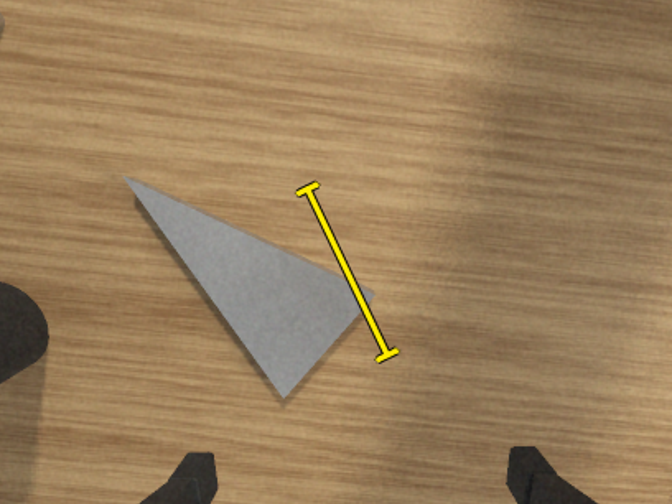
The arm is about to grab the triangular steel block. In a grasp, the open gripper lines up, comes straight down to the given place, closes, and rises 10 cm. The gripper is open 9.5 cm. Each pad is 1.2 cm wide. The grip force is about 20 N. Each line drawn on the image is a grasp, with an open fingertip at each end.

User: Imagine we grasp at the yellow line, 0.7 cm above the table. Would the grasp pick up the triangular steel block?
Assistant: No
